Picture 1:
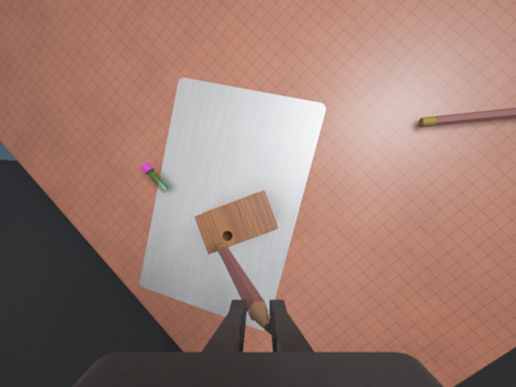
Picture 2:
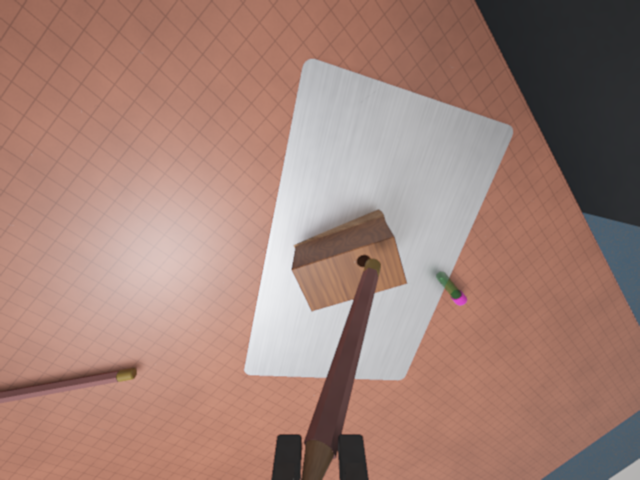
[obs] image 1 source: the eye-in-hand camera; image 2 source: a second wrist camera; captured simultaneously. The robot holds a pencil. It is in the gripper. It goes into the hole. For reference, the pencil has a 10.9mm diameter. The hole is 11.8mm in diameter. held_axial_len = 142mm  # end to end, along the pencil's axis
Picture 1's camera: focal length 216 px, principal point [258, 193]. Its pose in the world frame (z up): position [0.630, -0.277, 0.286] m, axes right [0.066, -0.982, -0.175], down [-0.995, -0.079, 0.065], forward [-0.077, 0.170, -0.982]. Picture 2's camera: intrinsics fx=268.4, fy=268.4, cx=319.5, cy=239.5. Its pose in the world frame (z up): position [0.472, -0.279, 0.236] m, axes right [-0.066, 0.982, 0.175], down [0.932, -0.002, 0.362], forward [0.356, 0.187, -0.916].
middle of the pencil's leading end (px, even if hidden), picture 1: [221, 247]
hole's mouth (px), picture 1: [227, 235]
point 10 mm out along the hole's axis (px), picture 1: [226, 237]
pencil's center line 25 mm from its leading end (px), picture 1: [225, 253]
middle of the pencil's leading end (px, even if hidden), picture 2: [373, 264]
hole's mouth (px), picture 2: [363, 261]
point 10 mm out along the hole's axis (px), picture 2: [365, 267]
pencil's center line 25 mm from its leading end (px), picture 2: [368, 283]
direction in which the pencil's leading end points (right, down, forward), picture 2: [0.31, -0.39, 0.87]
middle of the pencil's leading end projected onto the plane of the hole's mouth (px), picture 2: [369, 252]
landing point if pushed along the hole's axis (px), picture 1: [224, 242]
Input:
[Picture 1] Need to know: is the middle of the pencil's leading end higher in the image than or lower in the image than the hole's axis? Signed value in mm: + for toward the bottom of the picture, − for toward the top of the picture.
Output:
8
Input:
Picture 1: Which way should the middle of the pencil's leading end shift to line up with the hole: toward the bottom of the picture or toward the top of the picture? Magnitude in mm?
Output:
8 mm up
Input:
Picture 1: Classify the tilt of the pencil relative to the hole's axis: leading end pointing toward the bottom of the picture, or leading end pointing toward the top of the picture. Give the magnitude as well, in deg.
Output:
1° up
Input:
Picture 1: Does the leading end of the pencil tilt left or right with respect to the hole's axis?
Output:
left
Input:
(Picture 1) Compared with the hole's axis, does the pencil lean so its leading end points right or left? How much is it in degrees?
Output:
18° left
